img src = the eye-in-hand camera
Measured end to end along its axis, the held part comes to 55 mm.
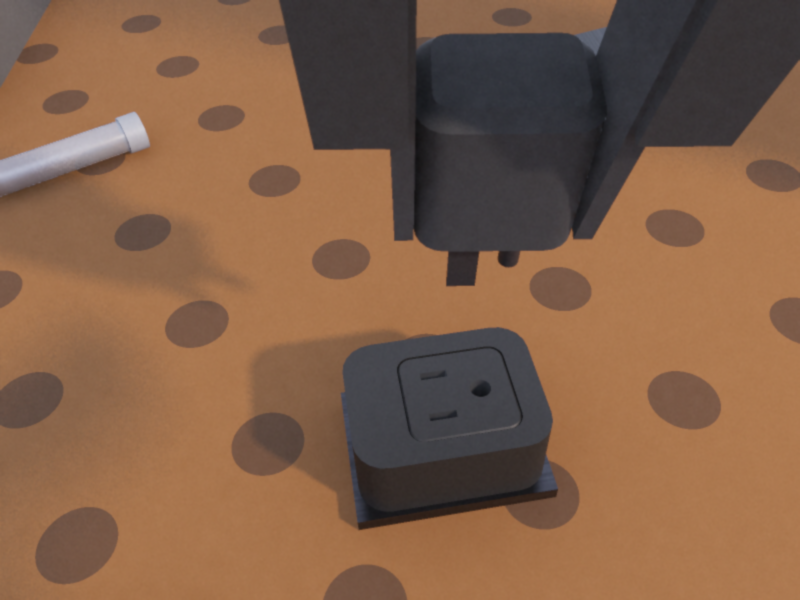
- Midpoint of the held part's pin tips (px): [481, 260]
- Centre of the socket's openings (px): [457, 391]
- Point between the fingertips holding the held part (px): [490, 191]
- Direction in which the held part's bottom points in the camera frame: [0.01, 0.53, 0.85]
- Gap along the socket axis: 37.8 mm
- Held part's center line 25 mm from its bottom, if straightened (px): [487, 171]
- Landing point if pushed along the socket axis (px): [474, 363]

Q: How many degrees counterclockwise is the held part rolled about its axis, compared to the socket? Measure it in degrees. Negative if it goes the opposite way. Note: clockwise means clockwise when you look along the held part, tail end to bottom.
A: -9

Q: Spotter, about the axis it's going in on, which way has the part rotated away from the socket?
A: Clockwise

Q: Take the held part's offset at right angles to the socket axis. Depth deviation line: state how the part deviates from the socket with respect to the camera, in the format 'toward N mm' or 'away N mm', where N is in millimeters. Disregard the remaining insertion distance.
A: away 9.4 mm

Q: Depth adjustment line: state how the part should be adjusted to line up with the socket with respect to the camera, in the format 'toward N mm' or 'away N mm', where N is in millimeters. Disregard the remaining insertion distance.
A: toward 9.4 mm

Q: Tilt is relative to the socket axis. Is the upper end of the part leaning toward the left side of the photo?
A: No

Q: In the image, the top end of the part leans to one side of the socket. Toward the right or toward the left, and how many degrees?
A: Toward the right, 2°

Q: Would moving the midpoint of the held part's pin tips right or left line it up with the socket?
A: Left

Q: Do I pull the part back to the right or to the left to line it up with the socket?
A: left

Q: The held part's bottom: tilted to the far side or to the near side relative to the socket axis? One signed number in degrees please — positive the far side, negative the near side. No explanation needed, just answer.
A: 11

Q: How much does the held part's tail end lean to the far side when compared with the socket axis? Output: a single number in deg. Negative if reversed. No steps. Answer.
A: -11
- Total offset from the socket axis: 10.1 mm
